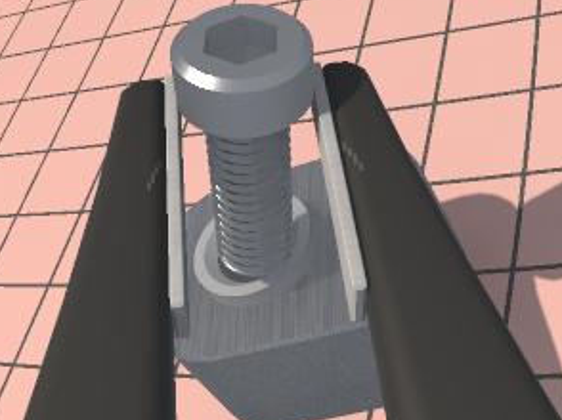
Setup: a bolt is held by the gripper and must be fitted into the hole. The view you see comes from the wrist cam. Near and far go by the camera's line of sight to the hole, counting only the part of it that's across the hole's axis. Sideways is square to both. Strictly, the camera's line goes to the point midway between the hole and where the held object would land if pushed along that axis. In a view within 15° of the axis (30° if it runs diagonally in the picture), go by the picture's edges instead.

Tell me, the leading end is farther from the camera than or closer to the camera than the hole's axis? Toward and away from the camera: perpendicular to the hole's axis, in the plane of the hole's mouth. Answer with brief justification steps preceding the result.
Leading end at (255, 249), hole at (250, 241)
Gap along the axis ≈ 3.0 mm
Pushed straight in, it lands at (265, 262)
Its miss has a component of 25.1 px closer to the camera
Scale that way ≈ 5.26 px/mm
Offset = 25.1 / 5.26 = 4.8 mm
=> Closer
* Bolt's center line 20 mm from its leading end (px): (247, 135)
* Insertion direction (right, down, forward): [0.49, 0.71, 0.51]
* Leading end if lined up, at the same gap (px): (240, 229)
